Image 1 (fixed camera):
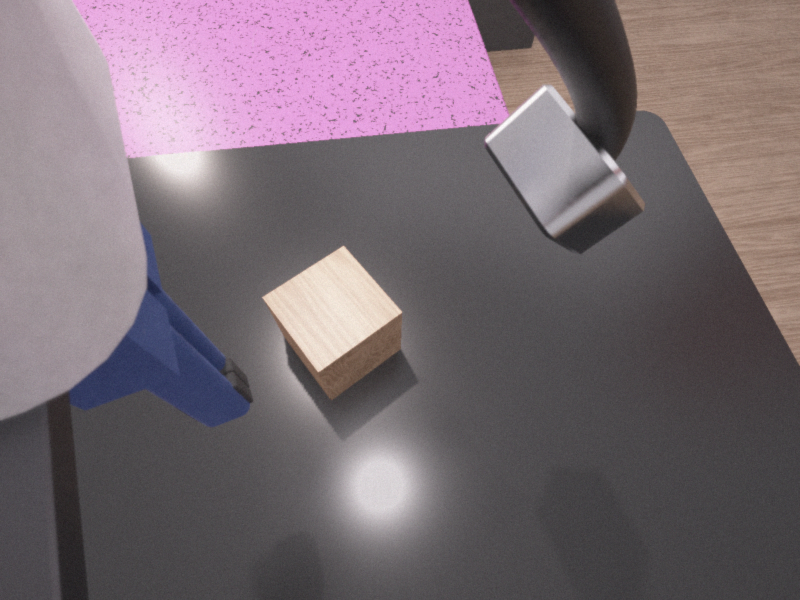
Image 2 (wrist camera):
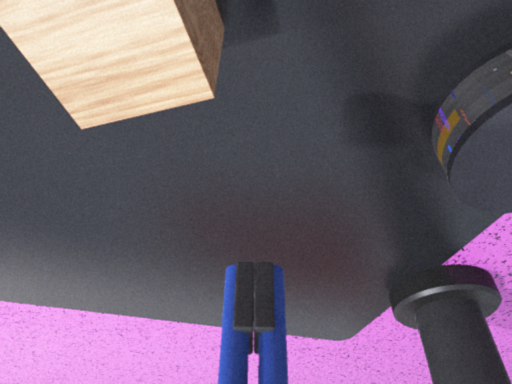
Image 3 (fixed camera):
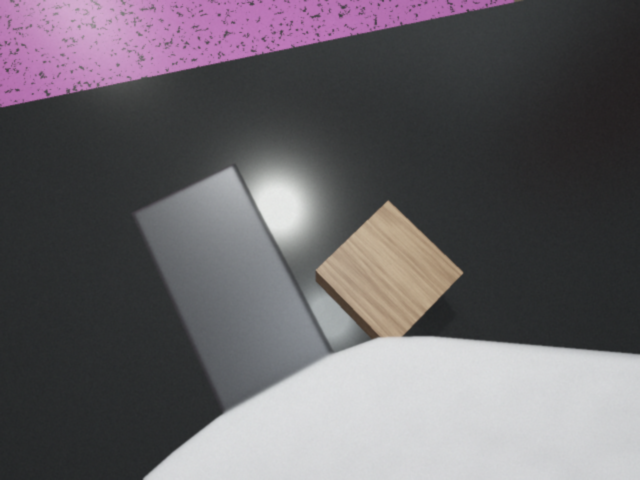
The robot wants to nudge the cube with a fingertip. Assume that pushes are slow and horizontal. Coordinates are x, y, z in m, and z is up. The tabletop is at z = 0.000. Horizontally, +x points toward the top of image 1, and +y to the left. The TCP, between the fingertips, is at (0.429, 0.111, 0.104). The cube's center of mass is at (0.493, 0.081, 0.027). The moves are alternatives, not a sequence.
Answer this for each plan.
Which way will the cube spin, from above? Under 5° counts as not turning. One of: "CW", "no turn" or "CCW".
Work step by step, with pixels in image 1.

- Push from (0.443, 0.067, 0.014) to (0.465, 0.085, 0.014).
Center of mass: (337, 325)
Path: (359, 416) to (330, 377)
Looking along the push, its line passes 0.020 m left of the center of mass.
Pushing on the left turns it clockwise.
Answer: CW

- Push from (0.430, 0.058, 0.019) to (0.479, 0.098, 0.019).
Center of mass: (337, 325)
Path: (374, 438) to (309, 351)
Looking along the push, its line passes 0.021 m left of the center of mass.
Pushing on the left turns it clockwise.
Answer: CW
